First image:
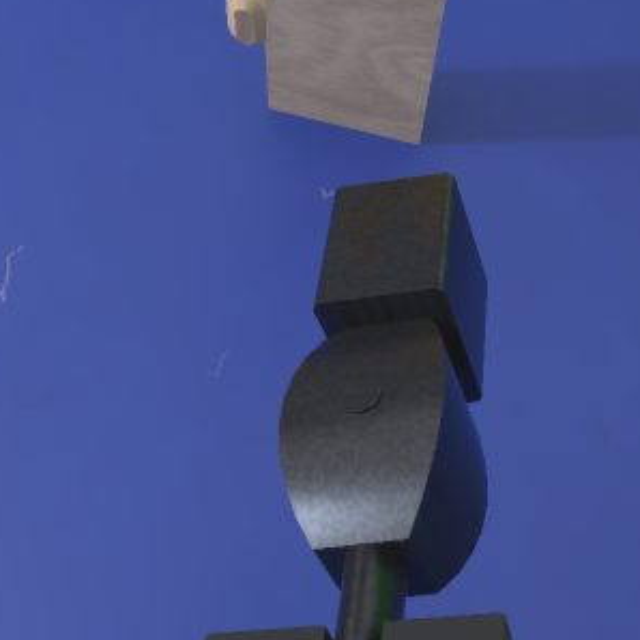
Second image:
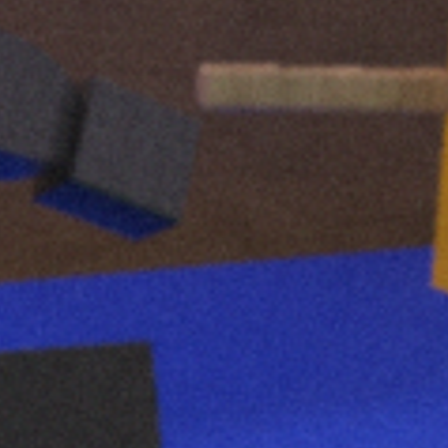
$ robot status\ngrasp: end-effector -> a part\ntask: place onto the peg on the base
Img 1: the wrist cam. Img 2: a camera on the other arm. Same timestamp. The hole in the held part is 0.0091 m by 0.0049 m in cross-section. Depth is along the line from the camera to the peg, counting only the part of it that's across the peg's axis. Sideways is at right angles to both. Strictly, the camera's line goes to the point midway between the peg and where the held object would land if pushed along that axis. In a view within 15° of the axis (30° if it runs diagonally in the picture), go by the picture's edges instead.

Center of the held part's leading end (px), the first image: (415, 238)
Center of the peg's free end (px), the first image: (244, 28)
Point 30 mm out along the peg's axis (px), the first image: (193, 247)
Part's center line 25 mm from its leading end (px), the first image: (399, 375)
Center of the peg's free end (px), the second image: (199, 87)
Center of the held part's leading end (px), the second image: (168, 181)
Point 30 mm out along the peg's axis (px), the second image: (52, 85)
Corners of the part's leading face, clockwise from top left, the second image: (157, 141), (202, 119), (181, 225), (135, 242)
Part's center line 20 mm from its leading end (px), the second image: (70, 141)
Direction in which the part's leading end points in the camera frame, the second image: [0.85, 0.34, 0.40]
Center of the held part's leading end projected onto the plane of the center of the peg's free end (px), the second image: (246, 181)
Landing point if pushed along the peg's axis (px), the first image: (431, 142)
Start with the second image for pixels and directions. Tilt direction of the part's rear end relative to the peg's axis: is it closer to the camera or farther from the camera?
Closer
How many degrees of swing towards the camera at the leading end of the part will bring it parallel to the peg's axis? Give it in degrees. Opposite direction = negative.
5
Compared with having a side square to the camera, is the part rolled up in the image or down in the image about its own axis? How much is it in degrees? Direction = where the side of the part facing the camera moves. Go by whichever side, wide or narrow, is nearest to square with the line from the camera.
24° up
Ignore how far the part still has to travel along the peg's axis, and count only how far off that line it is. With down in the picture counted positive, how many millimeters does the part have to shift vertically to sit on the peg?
-18 mm
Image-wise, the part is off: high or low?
Low
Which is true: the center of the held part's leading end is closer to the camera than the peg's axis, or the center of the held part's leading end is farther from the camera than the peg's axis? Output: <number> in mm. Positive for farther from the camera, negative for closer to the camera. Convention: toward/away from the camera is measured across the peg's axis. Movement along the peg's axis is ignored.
-22
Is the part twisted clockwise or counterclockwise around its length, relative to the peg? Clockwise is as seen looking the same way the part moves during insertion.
Counterclockwise
